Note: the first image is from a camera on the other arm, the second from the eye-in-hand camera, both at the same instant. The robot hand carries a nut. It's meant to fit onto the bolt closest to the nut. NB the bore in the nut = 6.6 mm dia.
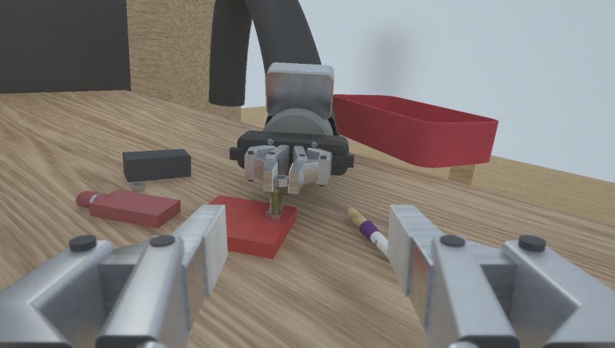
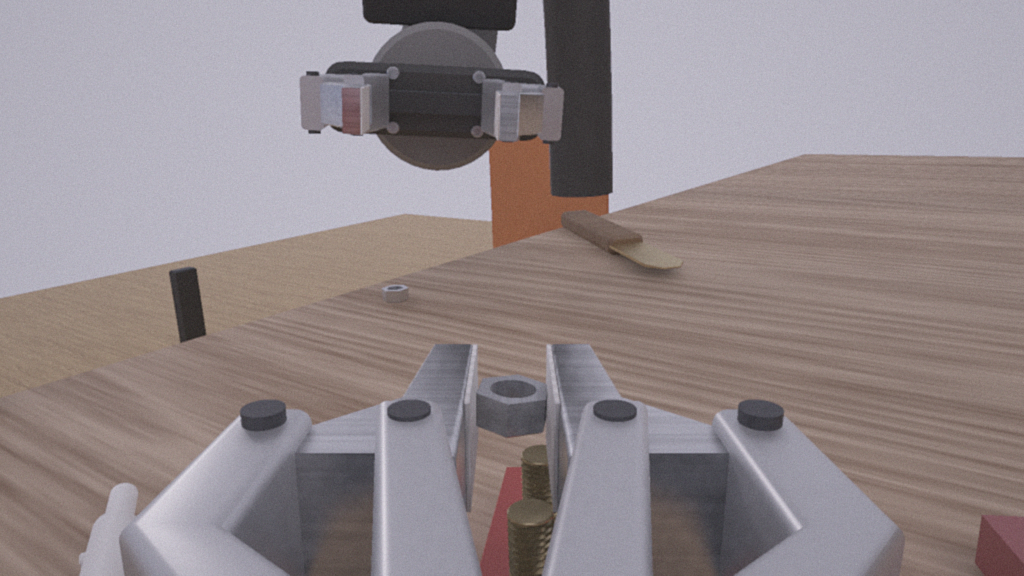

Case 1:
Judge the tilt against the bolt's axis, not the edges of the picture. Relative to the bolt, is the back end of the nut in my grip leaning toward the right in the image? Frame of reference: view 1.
No

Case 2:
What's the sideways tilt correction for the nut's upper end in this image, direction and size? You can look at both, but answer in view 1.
Right, 5°

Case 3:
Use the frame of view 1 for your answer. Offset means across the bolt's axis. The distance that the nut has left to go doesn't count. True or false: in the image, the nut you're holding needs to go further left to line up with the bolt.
True

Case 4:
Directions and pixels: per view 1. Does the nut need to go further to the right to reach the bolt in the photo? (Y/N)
N

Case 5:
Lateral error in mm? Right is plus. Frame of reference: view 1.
3.9 mm

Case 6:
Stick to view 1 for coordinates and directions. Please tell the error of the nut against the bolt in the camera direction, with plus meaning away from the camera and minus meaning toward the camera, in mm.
-1.7 mm
